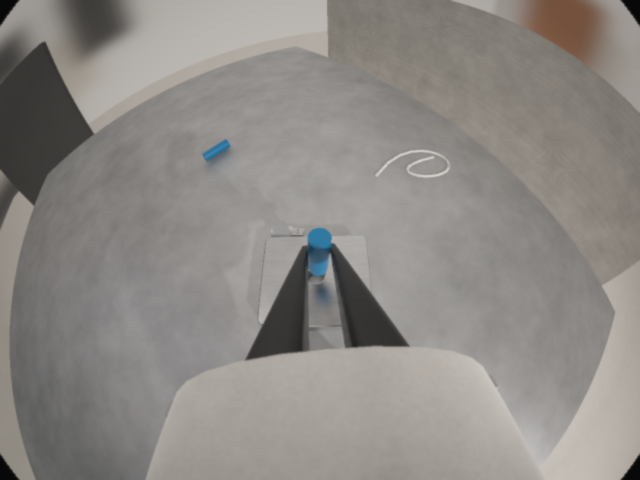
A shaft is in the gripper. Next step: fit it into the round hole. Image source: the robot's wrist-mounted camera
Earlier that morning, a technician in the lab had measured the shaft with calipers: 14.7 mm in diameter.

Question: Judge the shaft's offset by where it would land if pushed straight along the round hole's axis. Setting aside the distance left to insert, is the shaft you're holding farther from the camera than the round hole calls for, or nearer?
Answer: Nearer
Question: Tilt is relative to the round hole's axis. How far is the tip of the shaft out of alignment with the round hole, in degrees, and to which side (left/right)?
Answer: 4 degrees, left
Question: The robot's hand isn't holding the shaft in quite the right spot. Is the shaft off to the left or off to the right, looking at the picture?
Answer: It's off to the right.
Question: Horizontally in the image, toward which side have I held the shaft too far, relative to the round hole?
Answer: The right.
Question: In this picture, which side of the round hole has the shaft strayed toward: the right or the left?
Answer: It has strayed toward the right.
